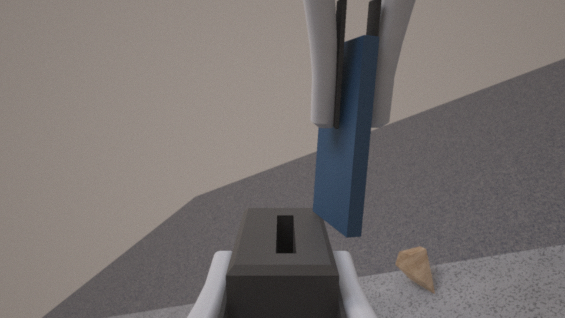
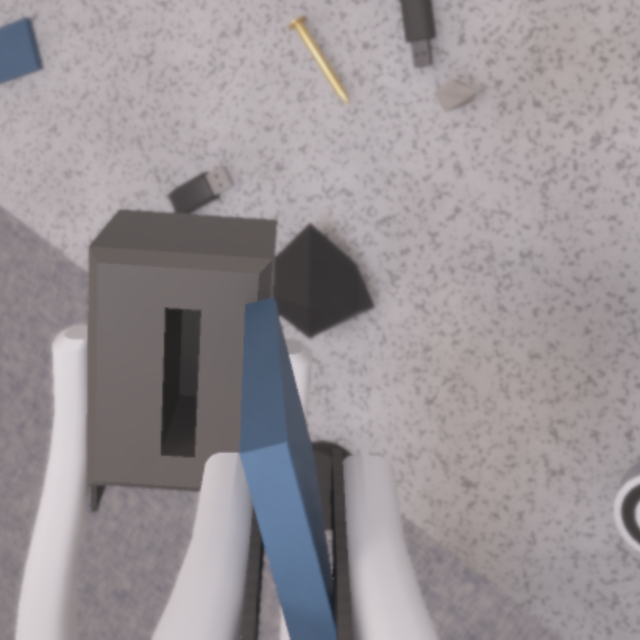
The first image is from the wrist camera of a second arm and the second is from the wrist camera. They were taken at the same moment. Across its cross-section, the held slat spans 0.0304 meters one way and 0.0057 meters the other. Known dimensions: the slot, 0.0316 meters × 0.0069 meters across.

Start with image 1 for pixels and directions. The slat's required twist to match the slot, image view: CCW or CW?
CW
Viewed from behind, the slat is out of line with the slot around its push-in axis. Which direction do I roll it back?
Clockwise
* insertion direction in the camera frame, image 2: [0.01, -0.26, 0.97]
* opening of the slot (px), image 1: [285, 232]
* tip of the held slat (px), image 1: [334, 222]
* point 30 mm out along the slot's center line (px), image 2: [154, 464]
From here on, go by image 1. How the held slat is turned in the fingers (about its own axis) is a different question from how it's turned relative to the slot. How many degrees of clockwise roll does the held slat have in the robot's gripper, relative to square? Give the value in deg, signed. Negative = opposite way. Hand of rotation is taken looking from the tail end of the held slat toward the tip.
-15
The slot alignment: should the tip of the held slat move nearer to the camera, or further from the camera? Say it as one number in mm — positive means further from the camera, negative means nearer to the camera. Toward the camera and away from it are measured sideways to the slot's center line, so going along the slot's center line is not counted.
-6.0
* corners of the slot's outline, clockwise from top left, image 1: [277, 215], [293, 215], [296, 253], [275, 253]
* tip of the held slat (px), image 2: [278, 374]
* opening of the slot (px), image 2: [180, 384]
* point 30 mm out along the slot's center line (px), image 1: [285, 155]
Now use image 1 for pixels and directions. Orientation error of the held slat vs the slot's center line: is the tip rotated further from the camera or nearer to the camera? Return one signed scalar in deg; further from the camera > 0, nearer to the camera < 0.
-6
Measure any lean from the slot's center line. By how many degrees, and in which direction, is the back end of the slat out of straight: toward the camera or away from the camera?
6°, away from the camera
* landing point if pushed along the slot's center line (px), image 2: [279, 370]
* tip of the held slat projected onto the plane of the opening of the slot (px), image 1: [334, 227]
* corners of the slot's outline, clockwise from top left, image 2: [165, 307], [201, 310], [194, 457], [160, 455]
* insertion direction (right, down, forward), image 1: [0.00, 0.97, 0.25]
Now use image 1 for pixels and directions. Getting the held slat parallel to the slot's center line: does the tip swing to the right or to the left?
right
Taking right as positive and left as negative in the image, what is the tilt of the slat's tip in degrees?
-3°
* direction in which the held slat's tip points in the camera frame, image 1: [-0.05, 0.99, 0.15]
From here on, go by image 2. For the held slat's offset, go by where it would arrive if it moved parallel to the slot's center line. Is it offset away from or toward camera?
Toward
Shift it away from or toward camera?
Away
